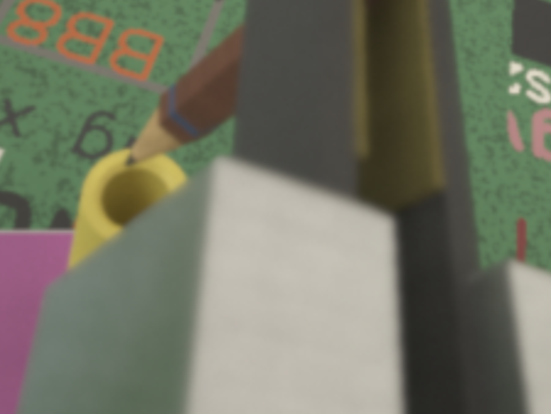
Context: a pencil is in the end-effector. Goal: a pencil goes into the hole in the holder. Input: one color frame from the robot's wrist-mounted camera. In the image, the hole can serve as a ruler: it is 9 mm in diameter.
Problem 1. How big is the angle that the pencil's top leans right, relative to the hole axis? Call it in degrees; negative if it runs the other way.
+21

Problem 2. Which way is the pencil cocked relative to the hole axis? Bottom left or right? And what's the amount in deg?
Left, 21 degrees

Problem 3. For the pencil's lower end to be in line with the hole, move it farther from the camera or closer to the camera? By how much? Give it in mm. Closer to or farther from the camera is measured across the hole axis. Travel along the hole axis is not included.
Farther, 0.3 mm

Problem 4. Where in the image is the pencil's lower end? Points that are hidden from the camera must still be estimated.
(126, 164)

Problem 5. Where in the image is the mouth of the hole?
(136, 195)

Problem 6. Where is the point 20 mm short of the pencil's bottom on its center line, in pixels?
(212, 92)

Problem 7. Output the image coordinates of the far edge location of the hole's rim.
(144, 165)

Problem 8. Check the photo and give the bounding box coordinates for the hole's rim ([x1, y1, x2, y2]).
[101, 164, 171, 226]

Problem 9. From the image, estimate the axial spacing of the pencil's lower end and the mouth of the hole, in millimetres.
7.9 mm

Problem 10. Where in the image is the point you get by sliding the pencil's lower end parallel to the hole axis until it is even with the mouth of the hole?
(119, 193)

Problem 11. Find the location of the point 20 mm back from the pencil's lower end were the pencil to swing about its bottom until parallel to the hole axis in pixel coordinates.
(148, 75)
